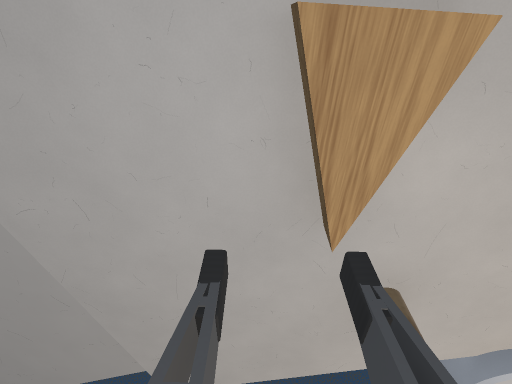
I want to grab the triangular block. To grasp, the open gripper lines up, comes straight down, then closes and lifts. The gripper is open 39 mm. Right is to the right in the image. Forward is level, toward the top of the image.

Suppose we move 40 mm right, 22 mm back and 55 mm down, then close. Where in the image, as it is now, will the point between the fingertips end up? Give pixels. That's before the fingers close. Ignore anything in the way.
(347, 217)

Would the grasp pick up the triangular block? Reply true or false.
true

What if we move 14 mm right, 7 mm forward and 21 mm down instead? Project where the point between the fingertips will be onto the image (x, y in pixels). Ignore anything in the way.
(317, 211)

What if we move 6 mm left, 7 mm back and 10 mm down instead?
(266, 257)

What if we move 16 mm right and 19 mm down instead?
(320, 227)

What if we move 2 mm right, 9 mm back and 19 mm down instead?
(283, 243)
